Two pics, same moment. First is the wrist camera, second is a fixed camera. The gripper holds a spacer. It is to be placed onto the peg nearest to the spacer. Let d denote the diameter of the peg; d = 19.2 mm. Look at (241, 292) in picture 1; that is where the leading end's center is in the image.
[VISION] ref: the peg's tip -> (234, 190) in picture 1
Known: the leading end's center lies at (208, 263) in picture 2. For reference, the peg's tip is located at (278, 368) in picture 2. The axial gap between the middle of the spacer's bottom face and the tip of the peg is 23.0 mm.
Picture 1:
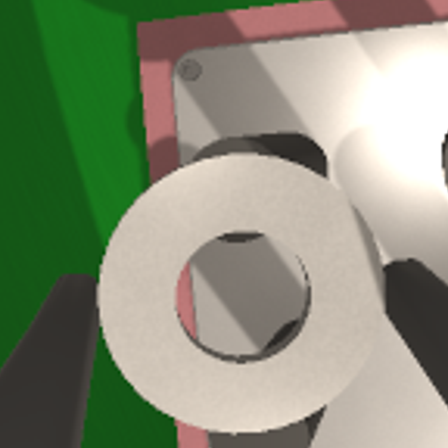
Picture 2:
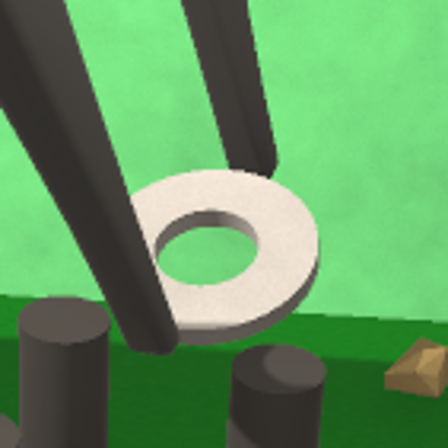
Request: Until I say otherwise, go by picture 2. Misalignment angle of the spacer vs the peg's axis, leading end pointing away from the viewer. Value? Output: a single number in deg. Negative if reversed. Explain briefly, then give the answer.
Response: If it were straight, the spacer would be seen about 61° from end-on
It's seen about 45° from end-on
Its back end leans 61 - 45 = 16° toward the viewer, so its leading end points away from the viewer
Answer: 16
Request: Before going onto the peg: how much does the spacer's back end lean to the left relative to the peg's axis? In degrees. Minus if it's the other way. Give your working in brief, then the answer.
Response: Leading end at (208, 263)
10 mm back along its center line: (203, 226)
If it were straight, that would be at (211, 217)
The difference has a component of 6.7 px to the left
At about 5.21 px/mm, that's 6.7 / 5.21 = 1.3 mm
Its back end leans asin(1.3 / 10) = 7° that way, so its leading end points to the right
Answer: 7
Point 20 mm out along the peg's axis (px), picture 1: (206, 200)
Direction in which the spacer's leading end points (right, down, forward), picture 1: [-0.08, 0.01, 1.00]
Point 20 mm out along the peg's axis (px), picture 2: (285, 281)
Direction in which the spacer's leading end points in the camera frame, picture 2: [0.09, 0.60, 0.80]
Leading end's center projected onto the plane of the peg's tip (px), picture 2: (202, 364)
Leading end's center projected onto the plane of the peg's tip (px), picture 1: (268, 268)
